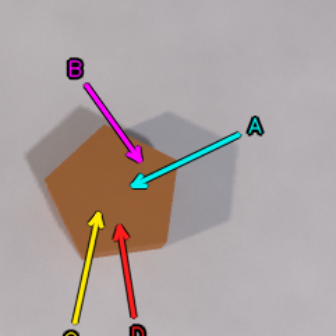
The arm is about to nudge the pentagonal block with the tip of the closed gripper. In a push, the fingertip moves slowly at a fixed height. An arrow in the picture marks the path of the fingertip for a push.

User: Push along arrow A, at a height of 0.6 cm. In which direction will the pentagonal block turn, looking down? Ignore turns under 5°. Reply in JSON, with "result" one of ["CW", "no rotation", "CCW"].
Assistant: {"result": "no rotation"}
